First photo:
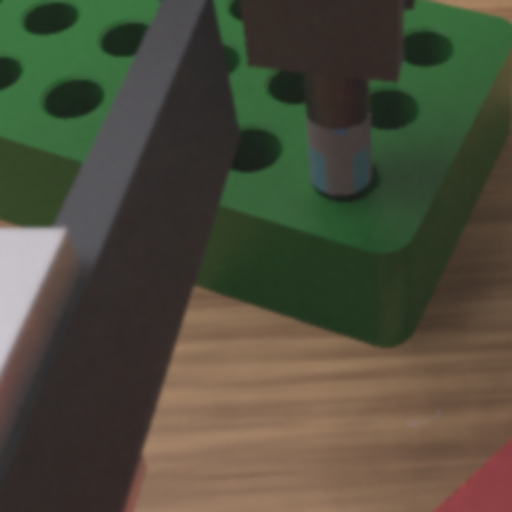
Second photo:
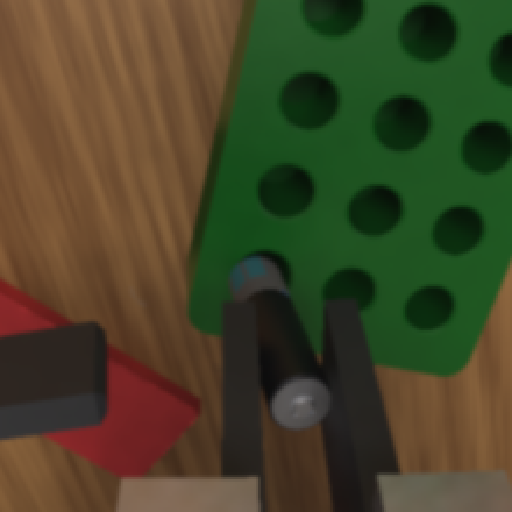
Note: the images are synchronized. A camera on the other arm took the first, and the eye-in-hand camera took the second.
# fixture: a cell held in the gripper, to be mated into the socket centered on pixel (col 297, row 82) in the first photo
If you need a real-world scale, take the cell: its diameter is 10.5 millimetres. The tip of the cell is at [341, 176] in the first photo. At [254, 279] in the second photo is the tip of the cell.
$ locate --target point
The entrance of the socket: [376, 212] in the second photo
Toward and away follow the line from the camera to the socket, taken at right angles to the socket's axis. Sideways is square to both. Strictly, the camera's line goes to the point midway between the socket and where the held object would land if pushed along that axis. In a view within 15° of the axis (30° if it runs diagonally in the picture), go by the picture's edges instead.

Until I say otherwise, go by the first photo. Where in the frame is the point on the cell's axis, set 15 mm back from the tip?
[338, 106]

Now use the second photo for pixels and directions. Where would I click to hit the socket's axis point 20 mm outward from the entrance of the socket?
[399, 254]

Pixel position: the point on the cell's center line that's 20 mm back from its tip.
[273, 328]

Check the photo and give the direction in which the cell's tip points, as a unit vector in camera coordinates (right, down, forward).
[-0.07, -0.54, 0.84]

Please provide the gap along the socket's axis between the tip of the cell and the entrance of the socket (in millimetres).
2

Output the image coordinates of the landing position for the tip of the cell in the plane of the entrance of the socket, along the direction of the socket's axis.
[253, 275]

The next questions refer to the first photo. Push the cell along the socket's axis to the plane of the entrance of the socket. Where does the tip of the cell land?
[341, 184]

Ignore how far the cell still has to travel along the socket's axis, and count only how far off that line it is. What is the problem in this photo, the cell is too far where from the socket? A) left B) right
B

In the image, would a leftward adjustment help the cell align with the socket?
Yes

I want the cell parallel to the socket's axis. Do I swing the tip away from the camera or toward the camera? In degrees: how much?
5.5° away

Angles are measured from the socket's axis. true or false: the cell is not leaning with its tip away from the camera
true

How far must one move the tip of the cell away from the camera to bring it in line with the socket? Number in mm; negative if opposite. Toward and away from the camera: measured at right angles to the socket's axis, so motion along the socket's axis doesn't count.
28

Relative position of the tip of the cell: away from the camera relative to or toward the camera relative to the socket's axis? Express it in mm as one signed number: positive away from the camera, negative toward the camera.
-28
